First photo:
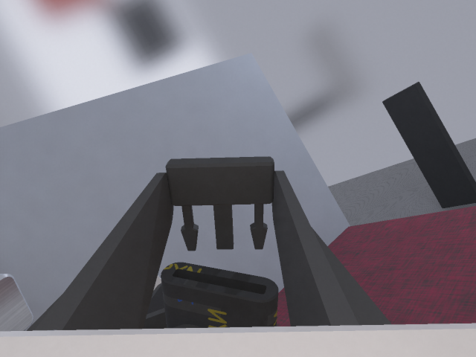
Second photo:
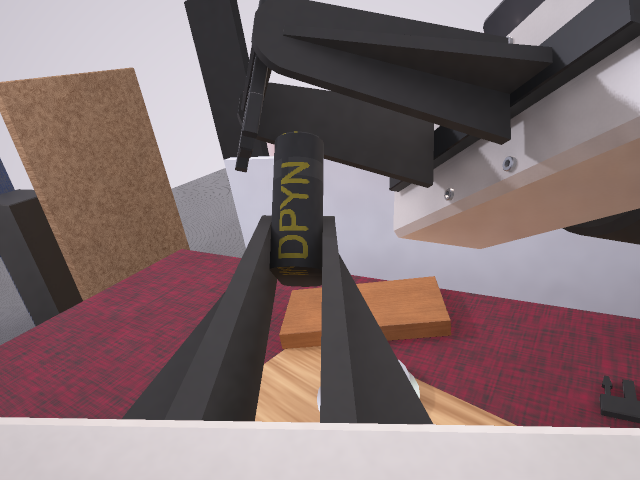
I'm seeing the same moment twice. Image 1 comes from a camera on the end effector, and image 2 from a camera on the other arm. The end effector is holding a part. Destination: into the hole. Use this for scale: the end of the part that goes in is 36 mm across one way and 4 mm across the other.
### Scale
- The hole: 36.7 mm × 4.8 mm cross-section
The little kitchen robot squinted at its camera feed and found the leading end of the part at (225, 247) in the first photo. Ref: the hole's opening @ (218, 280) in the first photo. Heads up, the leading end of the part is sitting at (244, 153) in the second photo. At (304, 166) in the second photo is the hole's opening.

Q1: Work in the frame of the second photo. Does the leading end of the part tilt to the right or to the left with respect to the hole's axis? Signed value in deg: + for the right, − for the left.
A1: -6
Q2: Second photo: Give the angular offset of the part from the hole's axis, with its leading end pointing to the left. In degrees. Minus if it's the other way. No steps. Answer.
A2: 6
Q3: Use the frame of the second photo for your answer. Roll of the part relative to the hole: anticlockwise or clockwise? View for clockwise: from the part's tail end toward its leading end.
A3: Anticlockwise
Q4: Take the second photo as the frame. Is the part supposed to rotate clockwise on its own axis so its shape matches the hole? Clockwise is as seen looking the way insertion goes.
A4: Yes
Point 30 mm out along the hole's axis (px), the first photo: (216, 211)
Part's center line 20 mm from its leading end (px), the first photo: (222, 208)
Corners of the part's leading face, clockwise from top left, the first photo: (188, 244), (262, 243), (263, 249), (187, 251)
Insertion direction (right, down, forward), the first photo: [0.00, 0.92, 0.38]
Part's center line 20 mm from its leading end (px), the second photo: (254, 95)
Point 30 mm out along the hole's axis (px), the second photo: (306, 80)
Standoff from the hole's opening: 2.6 mm
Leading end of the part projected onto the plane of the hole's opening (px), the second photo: (244, 161)
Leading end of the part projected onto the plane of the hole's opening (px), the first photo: (225, 252)
